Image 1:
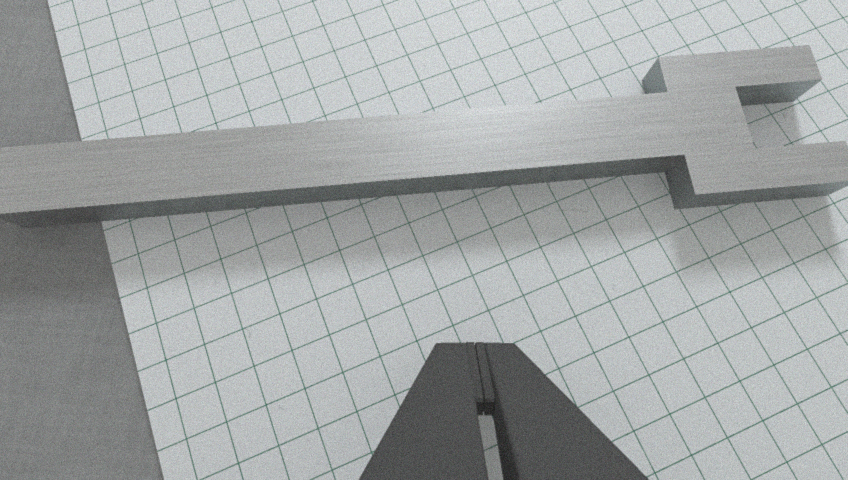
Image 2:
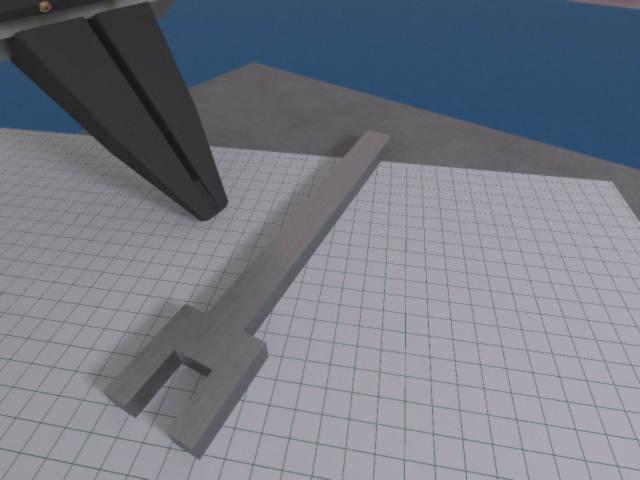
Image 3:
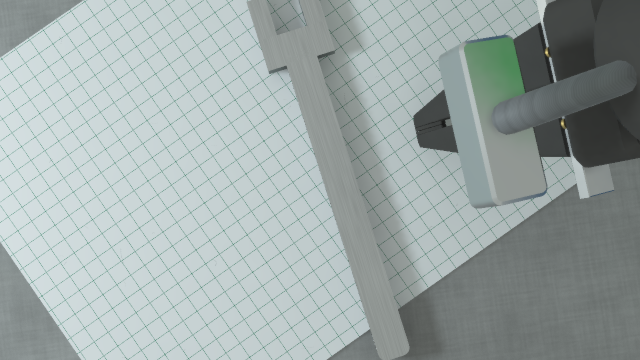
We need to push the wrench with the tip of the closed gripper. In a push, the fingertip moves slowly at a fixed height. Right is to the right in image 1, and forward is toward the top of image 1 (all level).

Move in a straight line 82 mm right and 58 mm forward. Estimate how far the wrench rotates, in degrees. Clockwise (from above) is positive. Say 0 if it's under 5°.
-8
